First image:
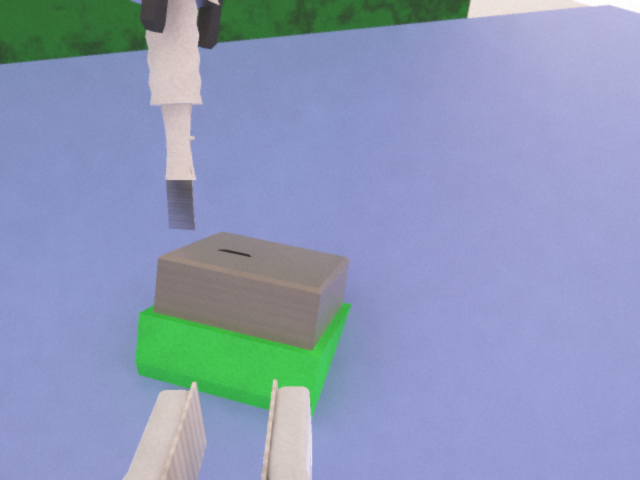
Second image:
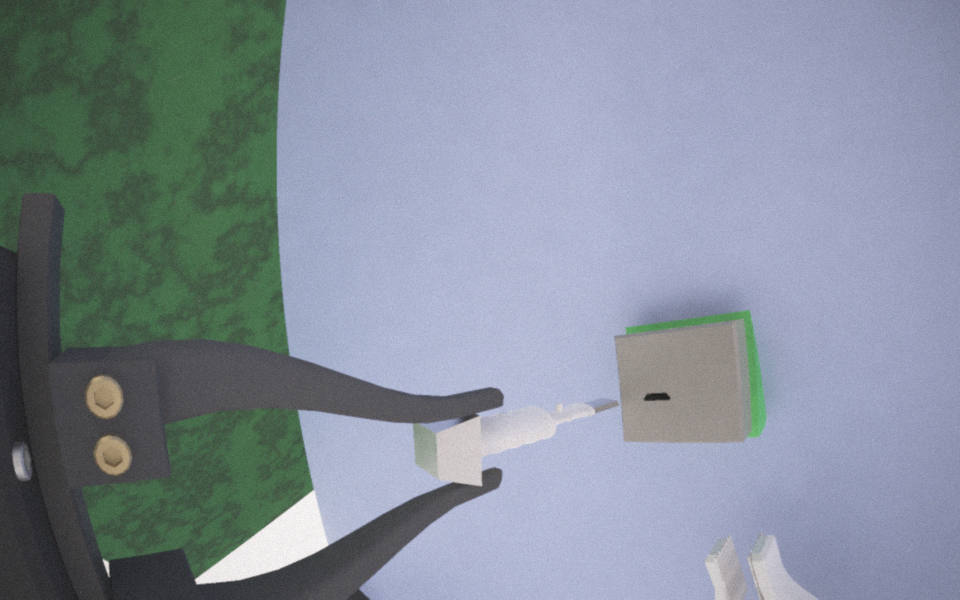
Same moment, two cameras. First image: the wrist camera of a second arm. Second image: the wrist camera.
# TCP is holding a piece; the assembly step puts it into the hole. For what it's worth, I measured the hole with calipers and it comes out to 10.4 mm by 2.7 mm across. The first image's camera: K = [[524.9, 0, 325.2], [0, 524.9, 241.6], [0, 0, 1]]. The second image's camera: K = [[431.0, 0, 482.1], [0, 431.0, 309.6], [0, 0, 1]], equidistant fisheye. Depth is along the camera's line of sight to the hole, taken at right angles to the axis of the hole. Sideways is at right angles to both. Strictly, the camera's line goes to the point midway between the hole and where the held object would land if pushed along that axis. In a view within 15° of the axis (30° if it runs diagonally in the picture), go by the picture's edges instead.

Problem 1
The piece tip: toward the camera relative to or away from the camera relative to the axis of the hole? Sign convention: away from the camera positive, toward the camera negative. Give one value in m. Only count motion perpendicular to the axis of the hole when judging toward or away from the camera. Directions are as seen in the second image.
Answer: +0.0160
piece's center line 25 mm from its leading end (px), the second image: (561, 415)
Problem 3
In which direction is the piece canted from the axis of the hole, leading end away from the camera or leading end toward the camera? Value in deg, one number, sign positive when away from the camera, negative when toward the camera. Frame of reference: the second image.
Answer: -9
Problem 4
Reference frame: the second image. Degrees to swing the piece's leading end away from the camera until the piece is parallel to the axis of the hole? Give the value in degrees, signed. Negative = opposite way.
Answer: +9
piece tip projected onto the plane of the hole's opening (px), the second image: (614, 399)
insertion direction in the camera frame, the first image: [-0.15, 0.96, 0.22]
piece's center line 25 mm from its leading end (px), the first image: (178, 142)
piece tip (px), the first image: (183, 229)
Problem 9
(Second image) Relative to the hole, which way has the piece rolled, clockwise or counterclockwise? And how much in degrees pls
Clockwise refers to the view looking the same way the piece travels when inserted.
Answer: 9 degrees clockwise
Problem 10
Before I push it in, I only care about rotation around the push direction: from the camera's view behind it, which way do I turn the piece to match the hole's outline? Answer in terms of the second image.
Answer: Counterclockwise
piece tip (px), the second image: (609, 401)
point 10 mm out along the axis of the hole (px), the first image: (239, 219)
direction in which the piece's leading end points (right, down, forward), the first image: [0.01, 0.98, 0.19]
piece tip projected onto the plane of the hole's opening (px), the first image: (182, 241)
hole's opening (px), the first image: (235, 252)
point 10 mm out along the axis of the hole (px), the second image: (645, 402)
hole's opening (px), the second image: (656, 396)
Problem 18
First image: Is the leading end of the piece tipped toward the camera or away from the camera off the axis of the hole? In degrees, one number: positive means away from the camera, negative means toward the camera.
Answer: -4
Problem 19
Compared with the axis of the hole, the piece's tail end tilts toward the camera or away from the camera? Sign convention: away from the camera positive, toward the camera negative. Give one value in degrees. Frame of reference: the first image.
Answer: +4
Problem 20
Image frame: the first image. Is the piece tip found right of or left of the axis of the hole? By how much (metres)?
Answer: 0.0155 m left
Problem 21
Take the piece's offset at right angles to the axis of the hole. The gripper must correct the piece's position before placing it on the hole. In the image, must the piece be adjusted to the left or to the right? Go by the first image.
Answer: To the right
